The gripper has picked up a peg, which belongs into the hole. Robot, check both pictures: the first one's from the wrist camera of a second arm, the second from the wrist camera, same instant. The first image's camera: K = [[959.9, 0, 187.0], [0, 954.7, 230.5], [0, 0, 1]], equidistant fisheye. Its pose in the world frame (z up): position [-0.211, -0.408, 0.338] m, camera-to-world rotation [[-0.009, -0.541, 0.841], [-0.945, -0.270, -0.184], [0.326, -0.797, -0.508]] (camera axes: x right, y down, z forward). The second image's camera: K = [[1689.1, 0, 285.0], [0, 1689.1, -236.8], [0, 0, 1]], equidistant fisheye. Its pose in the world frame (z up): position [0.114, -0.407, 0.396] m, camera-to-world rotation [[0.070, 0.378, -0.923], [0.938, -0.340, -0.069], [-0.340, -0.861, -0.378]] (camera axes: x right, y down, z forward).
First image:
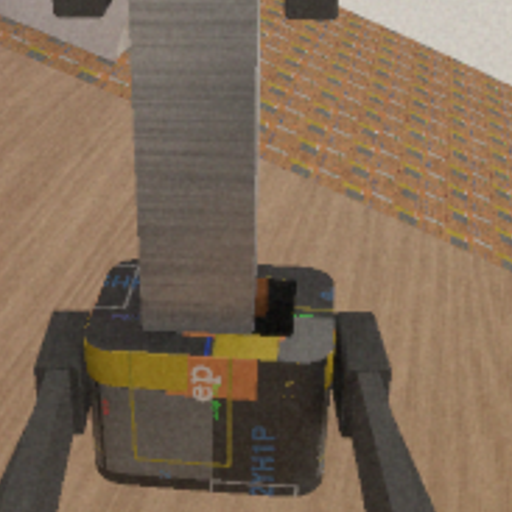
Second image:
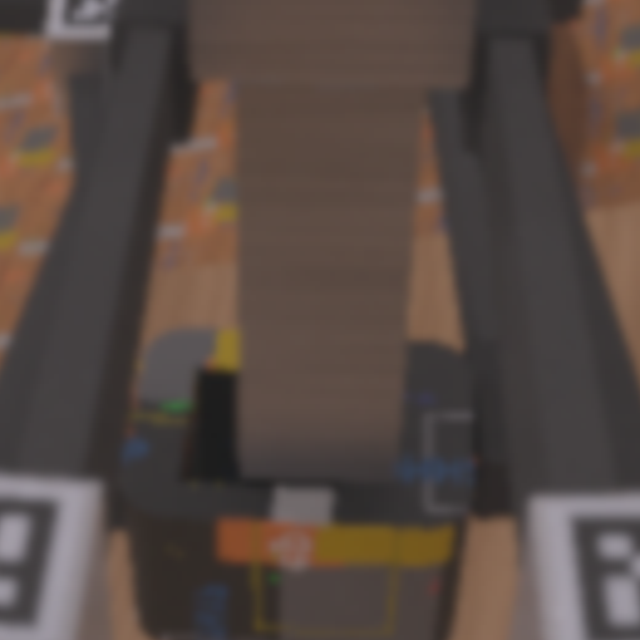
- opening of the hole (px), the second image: (264, 427)
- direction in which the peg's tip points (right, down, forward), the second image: [-0.01, 0.89, 0.46]
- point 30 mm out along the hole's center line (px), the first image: (242, 167)
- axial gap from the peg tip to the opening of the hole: 0 mm
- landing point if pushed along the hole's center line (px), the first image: (201, 305)
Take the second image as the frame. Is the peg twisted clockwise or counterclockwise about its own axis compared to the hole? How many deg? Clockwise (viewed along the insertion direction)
counterclockwise, 2°
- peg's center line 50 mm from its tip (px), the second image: (327, 157)
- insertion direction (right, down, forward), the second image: [-0.01, 0.89, 0.46]
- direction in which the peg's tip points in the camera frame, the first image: [0.02, 0.89, 0.46]
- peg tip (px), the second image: (319, 422)
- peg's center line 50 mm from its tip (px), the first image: (199, 63)
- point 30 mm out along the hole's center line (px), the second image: (264, 278)
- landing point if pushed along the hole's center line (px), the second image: (319, 424)
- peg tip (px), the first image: (201, 303)
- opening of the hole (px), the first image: (240, 304)
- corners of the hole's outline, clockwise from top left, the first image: (193, 274), (296, 280), (292, 337), (178, 331)
